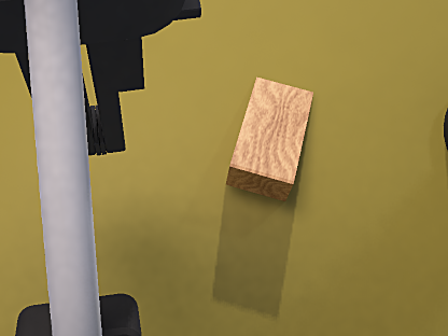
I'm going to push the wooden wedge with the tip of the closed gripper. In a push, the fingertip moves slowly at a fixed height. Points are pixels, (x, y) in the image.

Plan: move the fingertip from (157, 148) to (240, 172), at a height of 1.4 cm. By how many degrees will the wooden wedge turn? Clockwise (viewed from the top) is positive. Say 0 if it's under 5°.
-23
